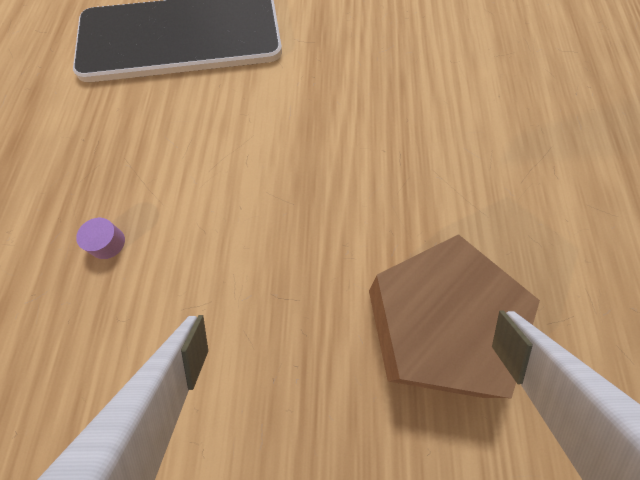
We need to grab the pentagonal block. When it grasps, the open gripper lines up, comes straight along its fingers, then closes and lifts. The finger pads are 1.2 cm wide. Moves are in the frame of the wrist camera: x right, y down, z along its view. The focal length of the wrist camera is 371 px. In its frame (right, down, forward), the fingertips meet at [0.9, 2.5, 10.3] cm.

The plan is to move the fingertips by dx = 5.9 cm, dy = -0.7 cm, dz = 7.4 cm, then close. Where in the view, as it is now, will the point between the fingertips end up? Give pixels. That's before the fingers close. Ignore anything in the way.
[462, 279]

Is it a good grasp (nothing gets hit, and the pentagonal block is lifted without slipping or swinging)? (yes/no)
no

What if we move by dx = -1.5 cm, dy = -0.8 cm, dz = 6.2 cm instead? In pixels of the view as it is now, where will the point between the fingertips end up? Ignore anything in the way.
[306, 278]

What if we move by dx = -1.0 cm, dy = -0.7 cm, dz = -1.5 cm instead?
[315, 318]
